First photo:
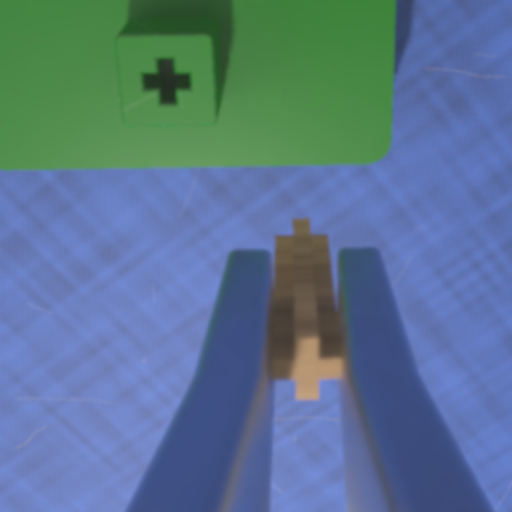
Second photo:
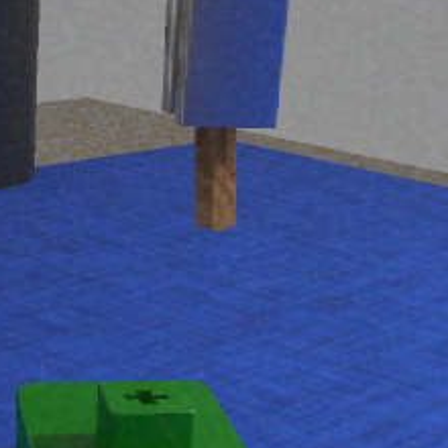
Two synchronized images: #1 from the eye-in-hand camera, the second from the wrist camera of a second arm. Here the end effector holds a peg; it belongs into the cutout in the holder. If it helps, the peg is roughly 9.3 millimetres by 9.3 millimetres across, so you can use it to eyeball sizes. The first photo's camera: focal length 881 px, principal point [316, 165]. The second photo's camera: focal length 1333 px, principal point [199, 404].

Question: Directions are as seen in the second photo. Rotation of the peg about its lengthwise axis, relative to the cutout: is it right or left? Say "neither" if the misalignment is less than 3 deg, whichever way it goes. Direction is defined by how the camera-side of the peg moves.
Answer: neither
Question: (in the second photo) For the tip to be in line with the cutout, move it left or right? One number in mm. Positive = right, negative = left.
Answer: -13.5
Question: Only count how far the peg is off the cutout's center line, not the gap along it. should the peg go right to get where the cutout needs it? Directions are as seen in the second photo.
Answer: no
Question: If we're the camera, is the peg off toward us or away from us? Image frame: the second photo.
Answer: away from us
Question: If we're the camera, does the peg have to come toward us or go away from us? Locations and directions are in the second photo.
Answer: toward us
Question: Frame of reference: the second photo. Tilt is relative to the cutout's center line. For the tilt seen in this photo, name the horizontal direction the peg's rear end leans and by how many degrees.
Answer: Left, 3.6°
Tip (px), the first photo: [301, 242]
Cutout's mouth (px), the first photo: [166, 81]
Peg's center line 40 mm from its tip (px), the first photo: [307, 366]
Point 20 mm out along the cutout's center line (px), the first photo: [151, 114]
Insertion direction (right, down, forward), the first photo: [-0.02, -0.39, 0.92]
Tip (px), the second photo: [214, 225]
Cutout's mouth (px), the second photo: [145, 396]
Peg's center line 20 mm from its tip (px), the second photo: [215, 141]
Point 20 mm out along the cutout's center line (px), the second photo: [150, 311]
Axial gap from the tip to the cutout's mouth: 32.6 mm
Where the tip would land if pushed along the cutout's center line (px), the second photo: [205, 355]
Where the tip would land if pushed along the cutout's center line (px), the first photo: [300, 169]
